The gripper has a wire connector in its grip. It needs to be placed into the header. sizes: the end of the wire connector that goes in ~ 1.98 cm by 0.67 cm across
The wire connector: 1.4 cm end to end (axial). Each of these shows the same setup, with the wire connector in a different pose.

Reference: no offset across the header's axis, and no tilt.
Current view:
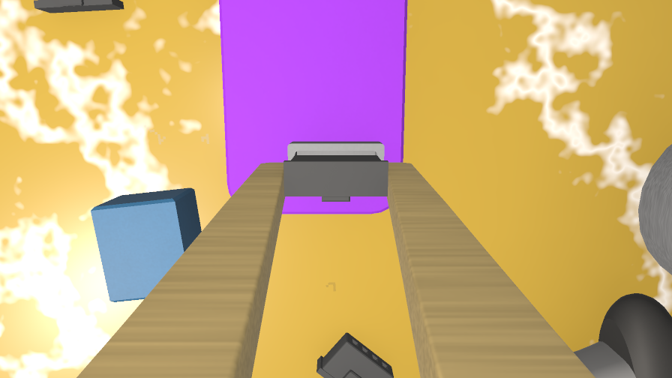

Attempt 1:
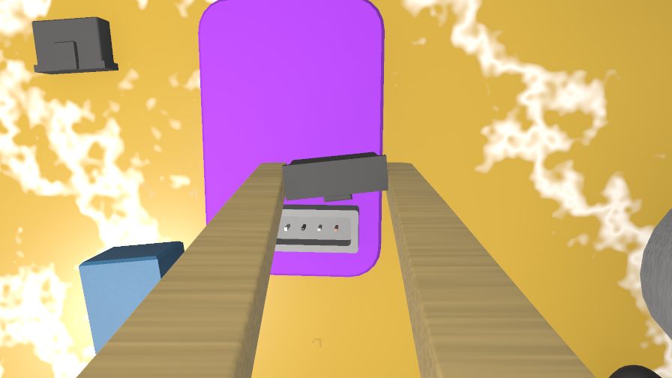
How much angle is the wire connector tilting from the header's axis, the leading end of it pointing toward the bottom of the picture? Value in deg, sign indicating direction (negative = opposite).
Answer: 0
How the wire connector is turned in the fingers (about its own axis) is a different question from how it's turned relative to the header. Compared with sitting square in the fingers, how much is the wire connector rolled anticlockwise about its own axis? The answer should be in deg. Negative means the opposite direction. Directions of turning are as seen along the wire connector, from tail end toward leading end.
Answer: 6
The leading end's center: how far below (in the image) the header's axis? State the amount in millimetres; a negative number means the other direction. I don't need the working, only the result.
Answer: -15.6
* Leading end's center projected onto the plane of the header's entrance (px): (335,168)
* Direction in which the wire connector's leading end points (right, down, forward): [-0.02, -0.16, 0.99]
